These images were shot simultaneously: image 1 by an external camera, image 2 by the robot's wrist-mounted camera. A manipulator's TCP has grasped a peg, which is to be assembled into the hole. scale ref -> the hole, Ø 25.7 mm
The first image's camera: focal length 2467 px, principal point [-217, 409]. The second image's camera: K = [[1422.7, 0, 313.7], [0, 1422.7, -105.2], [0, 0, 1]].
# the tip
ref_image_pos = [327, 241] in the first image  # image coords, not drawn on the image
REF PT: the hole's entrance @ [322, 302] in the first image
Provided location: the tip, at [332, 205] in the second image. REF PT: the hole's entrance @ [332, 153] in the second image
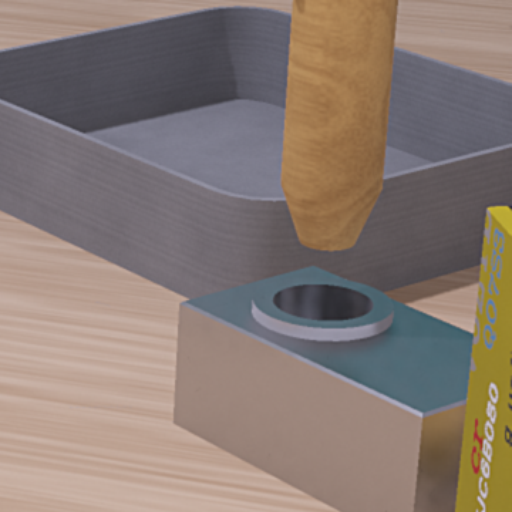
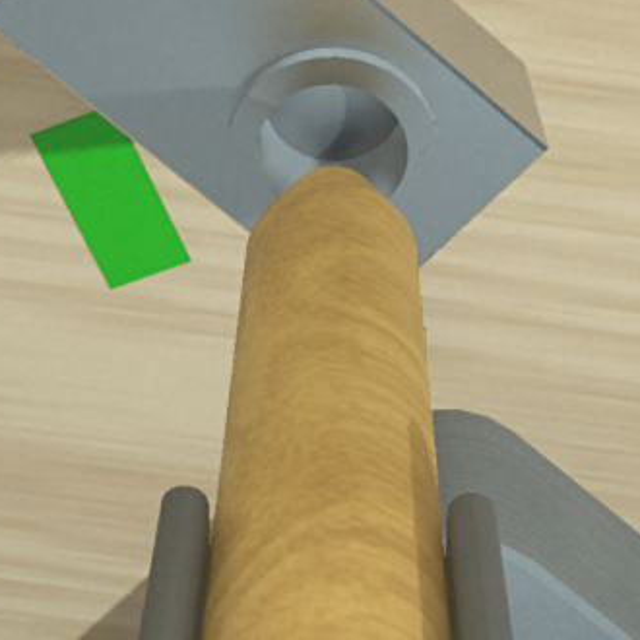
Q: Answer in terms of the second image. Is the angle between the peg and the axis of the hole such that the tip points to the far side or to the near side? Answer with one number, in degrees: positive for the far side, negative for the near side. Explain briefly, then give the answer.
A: If it were straight, the peg would be seen about 30° from end-on
It's seen about 30° from end-on
Its tail end leans 30 - 30 = 0°
Answer: 0
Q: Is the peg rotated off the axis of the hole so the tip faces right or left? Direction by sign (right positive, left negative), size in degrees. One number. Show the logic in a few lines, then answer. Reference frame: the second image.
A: Tip at [332, 205]
50 mm back along its center line: [329, 412]
If it were straight, that would be at [328, 412]
The difference has a component of 0.7 px right
At about 8.03 px/mm, that's 0.7 / 8.03 = 0.1 mm
Its tail end leans asin(0.1 / 50) = 0° that way
Answer: 0
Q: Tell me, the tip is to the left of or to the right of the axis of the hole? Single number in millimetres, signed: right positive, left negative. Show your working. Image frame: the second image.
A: Tip at [332, 205], hole at [332, 153]
Gap along the axis ≈ 16.9 mm
Pushed straight in, it lands at [333, 153]
Its miss has a component of 0.8 px right
Scale that way ≈ 5.91 px/mm
Offset = 0.8 / 5.91 = 0.1 mm
Answer: 0.1
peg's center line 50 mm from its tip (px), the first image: [341, 52]
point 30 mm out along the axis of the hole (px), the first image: [331, 192]
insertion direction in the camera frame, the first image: [0.02, 0.91, 0.41]
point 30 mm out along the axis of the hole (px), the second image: [330, 250]
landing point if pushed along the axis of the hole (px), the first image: [322, 302]
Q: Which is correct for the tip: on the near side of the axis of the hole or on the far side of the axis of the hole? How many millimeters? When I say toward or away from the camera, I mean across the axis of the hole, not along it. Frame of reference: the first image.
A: 0.0 mm
